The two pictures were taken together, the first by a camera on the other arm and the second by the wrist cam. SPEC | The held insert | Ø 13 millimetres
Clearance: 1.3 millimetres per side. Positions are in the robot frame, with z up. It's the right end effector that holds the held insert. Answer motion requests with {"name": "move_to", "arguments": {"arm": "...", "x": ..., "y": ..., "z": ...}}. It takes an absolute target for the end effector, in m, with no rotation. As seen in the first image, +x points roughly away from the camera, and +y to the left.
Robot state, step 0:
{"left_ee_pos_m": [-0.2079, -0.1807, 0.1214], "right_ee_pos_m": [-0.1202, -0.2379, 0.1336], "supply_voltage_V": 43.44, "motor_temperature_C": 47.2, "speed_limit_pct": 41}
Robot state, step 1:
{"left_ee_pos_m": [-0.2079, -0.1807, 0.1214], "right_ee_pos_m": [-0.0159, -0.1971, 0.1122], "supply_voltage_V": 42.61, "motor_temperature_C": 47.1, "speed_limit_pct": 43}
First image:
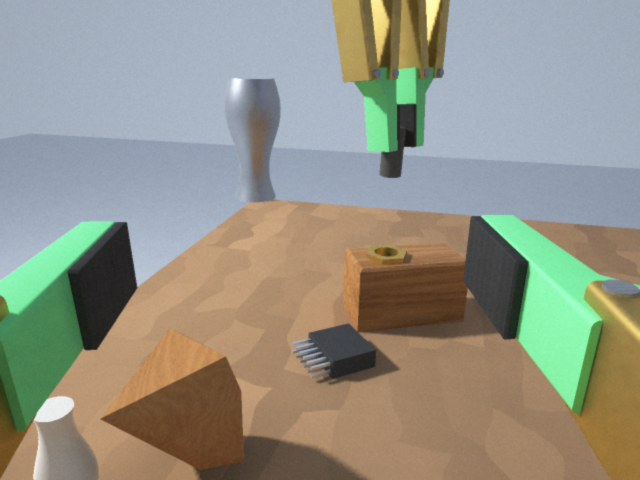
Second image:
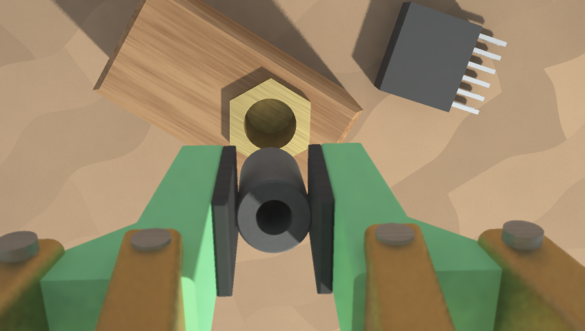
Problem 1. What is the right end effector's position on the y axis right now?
-0.1971
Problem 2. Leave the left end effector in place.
{"name": "move_to", "arguments": {"arm": "left", "x": -0.2079, "y": -0.1807, "z": 0.1214}}
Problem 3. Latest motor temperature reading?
47.1 C
